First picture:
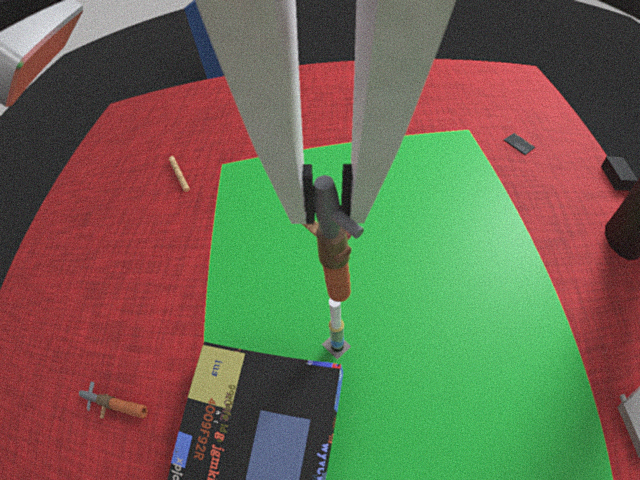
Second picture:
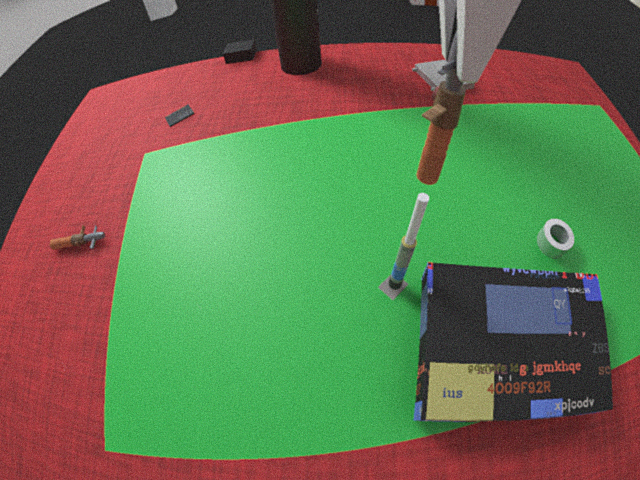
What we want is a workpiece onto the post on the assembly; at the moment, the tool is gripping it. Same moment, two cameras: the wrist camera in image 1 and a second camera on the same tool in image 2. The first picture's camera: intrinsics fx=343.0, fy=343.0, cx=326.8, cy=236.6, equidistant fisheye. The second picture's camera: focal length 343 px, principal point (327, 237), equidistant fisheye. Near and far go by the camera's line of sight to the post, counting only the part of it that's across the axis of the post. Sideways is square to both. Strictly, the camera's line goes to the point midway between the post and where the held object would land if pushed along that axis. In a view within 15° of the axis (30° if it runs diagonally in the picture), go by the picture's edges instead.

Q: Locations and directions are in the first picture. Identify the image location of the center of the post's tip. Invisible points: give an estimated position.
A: (334, 301)

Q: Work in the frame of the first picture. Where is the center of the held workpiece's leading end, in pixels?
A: (339, 291)

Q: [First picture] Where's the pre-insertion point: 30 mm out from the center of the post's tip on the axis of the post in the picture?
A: (333, 273)

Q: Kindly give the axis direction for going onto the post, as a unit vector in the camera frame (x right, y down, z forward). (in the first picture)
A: [0.04, 0.53, 0.85]

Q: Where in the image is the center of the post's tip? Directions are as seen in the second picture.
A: (423, 197)

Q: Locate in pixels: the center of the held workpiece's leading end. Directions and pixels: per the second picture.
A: (427, 176)

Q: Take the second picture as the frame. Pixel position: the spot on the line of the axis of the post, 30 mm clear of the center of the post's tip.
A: (437, 148)

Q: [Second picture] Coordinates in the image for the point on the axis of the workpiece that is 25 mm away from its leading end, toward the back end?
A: (439, 134)

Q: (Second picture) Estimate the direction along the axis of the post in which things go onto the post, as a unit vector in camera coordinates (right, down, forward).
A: [0.01, 0.57, 0.82]

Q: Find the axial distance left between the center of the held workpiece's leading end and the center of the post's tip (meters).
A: 0.0114 m

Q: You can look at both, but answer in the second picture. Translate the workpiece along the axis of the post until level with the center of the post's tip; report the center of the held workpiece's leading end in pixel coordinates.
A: (422, 193)

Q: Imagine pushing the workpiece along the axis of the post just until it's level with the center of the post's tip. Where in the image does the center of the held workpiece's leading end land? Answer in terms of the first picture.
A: (339, 301)

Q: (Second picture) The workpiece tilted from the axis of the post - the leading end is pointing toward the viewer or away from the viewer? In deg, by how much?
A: away, 3 degrees

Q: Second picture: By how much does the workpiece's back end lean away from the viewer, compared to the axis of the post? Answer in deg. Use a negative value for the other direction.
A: -3

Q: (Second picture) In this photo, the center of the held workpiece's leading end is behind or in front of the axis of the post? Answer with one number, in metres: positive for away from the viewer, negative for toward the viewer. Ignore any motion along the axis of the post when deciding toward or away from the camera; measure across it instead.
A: 0.0020

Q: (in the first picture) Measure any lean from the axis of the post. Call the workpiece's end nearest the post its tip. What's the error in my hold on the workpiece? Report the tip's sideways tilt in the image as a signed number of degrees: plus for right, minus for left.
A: 3°

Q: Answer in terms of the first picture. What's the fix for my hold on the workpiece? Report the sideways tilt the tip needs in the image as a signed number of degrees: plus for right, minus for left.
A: -3°
